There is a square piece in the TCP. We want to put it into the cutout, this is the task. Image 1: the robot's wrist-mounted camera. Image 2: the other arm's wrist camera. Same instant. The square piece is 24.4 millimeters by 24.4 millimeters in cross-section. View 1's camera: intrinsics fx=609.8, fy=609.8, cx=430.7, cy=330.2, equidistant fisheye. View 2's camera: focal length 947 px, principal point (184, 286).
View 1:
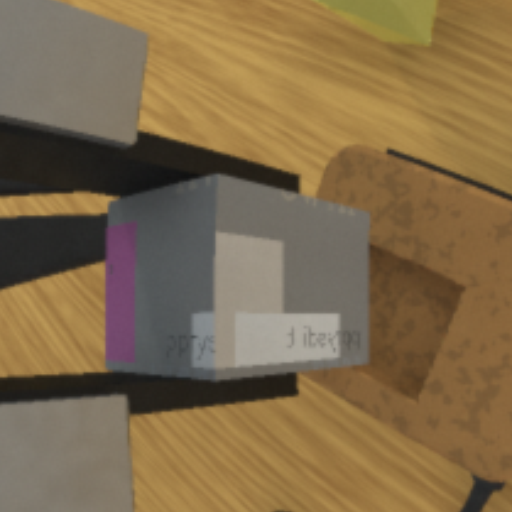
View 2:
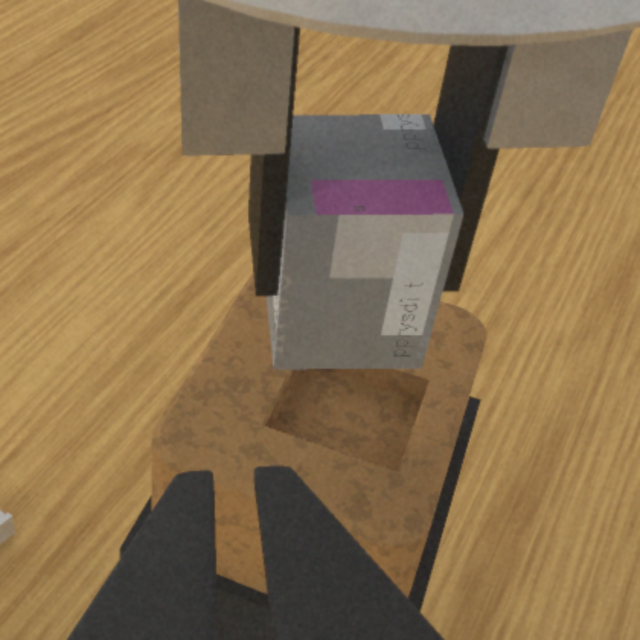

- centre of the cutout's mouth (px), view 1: (386, 318)
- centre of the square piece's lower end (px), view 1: (309, 289)
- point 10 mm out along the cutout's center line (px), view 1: (362, 320)
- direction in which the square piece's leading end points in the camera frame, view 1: [0.46, -0.02, 0.89]
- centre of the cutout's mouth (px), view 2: (349, 400)
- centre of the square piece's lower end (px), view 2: (338, 315)
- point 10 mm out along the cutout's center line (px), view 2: (357, 363)
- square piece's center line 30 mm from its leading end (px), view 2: (361, 177)
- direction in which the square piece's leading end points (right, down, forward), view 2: [0.00, 0.71, 0.70]
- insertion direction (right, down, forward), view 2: [-0.02, 0.77, 0.64]
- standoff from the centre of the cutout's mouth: 24.0 mm
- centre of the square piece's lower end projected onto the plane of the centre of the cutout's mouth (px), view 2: (322, 410)
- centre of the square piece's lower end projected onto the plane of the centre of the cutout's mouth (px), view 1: (375, 291)
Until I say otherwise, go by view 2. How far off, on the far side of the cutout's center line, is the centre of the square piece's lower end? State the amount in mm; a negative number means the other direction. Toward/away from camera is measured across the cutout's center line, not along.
-3.9
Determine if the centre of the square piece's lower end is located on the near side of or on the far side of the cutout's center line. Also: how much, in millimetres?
near side, 3.9 mm
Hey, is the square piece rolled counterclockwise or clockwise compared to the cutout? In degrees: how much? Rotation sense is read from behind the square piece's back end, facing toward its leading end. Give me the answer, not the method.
counterclockwise, 24.7 degrees
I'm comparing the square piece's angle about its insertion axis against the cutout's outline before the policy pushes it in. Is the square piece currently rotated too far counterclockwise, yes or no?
Yes.
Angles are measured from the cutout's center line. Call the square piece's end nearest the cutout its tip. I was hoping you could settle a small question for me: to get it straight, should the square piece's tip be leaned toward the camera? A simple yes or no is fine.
Yes
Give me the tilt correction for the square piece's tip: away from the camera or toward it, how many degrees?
Toward the camera, 5.0°
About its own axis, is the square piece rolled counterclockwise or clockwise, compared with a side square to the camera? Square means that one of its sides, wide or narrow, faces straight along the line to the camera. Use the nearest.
counterclockwise
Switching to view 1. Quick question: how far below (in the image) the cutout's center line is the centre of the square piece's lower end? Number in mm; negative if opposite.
-5.6
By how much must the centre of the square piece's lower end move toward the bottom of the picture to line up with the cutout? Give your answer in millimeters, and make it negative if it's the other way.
5.6
